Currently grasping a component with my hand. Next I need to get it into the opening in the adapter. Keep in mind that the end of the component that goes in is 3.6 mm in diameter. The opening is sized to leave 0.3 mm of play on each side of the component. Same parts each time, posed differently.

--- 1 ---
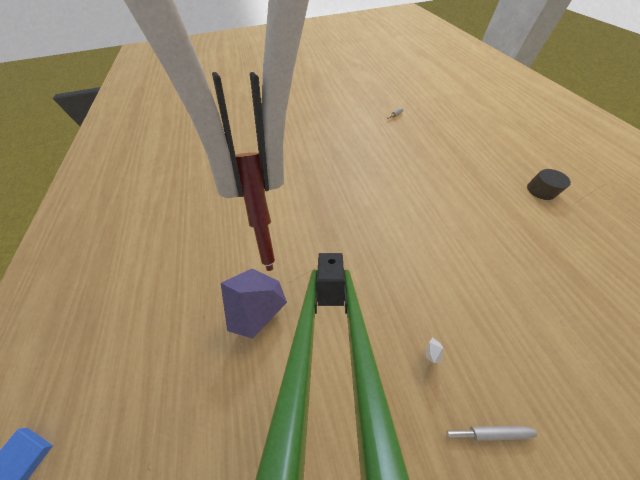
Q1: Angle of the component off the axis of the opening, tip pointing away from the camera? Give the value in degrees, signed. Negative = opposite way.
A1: -5.1

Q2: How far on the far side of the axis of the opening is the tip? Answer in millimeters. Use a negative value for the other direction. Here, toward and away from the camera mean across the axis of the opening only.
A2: -1

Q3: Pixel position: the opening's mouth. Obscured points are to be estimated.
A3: (331, 261)

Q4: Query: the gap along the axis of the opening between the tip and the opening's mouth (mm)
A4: 0 mm

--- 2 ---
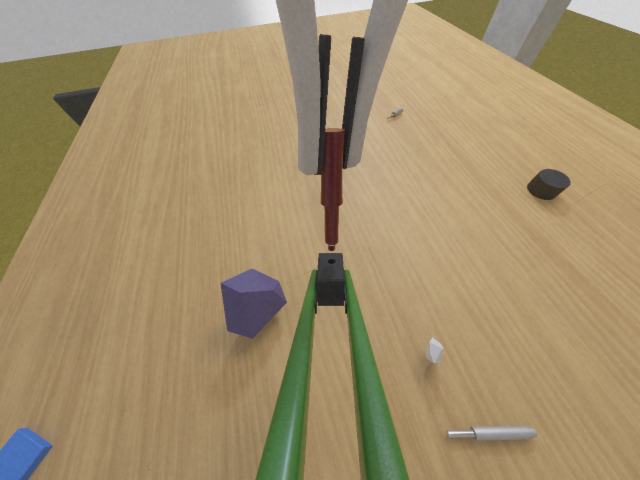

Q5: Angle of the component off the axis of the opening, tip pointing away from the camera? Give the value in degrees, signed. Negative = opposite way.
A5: -0.1

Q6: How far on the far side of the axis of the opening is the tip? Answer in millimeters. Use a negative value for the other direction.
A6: 0

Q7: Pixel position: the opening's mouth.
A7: (331, 261)

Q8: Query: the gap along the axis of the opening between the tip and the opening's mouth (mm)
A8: 8 mm

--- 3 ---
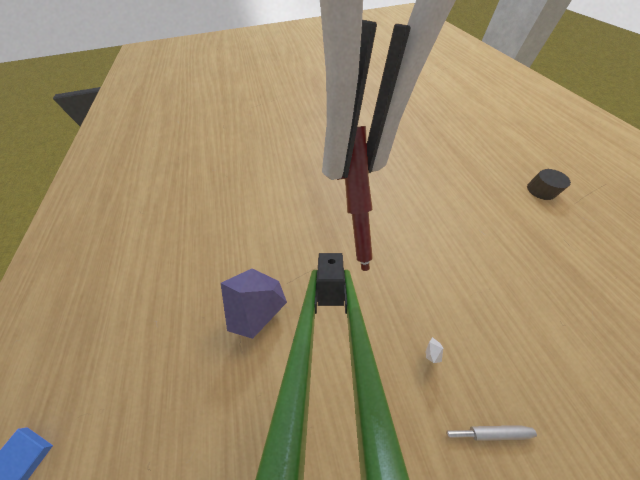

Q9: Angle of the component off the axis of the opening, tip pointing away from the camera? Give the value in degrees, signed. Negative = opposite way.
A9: -13.7

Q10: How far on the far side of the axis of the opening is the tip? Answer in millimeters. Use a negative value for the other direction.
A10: -17

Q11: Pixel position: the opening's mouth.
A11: (331, 261)

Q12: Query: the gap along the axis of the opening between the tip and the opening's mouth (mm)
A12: 10 mm

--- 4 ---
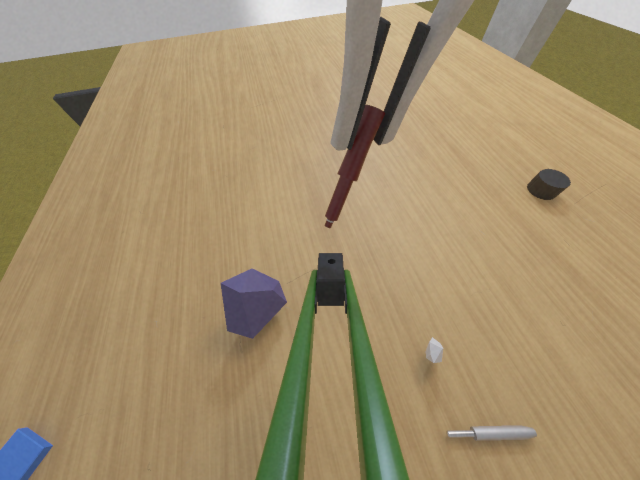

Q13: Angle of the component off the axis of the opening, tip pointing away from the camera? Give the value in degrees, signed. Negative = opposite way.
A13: -11.3

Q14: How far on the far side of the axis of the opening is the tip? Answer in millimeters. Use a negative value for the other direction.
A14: 5

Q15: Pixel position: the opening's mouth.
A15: (331, 261)

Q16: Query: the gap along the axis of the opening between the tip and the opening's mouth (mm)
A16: 17 mm

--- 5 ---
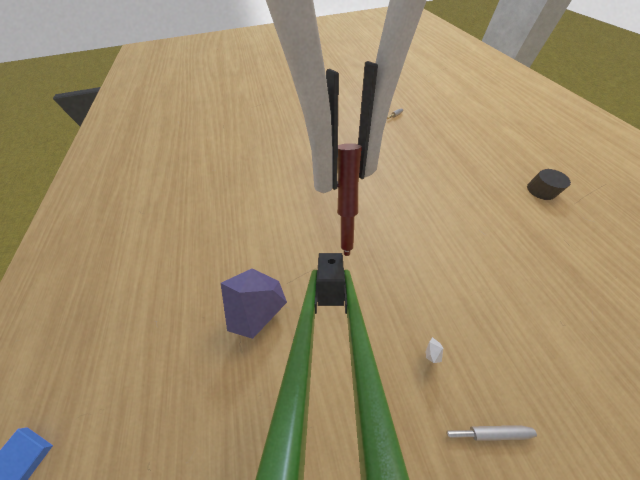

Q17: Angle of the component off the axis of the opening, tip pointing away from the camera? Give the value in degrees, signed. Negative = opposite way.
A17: 2.4

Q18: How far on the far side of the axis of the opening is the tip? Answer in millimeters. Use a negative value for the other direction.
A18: 5

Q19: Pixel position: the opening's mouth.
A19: (331, 261)

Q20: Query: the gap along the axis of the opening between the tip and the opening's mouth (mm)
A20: 1 mm

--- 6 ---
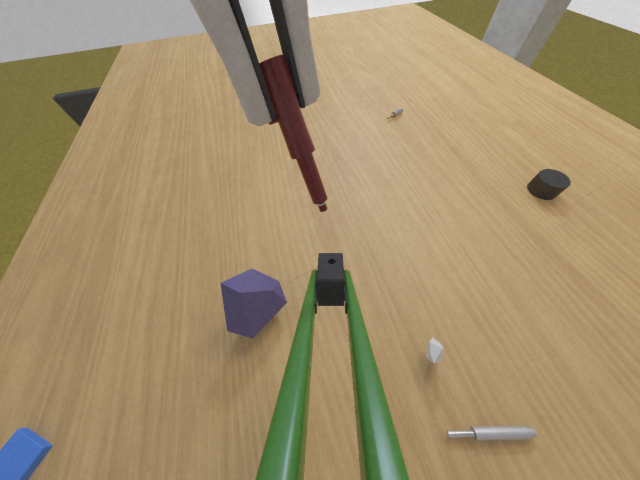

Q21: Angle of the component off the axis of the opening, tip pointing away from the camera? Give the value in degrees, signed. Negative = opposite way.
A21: 3.2

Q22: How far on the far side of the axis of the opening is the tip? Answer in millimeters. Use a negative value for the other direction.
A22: -2

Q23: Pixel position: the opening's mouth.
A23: (331, 261)

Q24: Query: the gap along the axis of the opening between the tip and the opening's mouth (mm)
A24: 30 mm

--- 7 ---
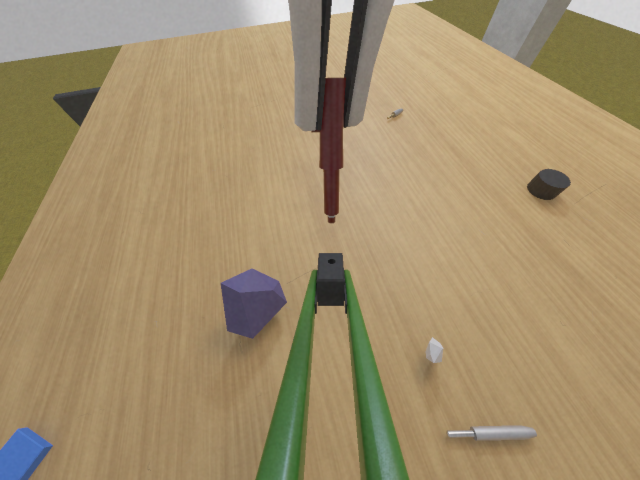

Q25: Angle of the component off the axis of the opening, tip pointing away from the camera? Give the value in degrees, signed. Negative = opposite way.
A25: 0.0

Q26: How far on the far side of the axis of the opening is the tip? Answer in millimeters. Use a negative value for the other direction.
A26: 0

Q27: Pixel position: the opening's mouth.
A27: (331, 261)

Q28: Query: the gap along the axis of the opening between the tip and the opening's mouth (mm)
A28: 23 mm

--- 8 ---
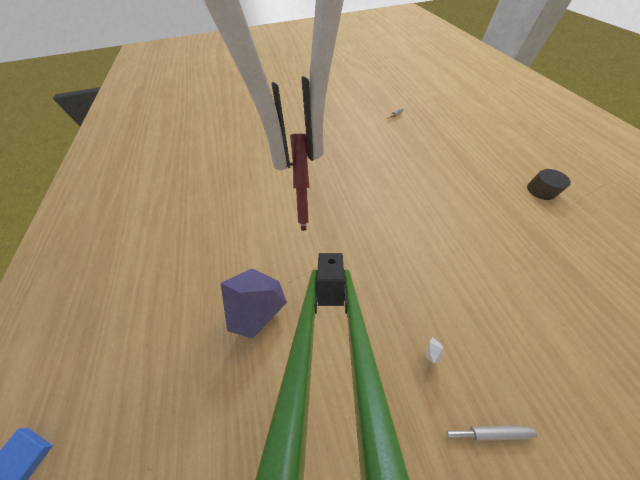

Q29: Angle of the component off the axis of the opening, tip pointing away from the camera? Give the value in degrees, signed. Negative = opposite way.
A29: -20.4

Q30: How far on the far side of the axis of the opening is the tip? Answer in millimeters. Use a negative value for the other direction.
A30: 28

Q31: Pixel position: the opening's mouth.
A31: (331, 261)

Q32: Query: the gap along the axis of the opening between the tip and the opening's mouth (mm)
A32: 3 mm
